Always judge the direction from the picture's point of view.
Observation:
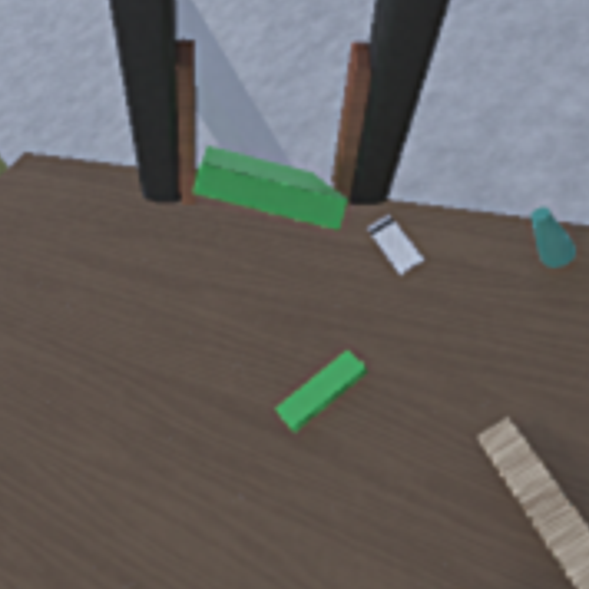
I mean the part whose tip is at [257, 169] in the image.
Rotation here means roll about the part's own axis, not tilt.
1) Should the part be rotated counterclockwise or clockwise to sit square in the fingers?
counterclockwise
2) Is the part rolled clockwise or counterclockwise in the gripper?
clockwise
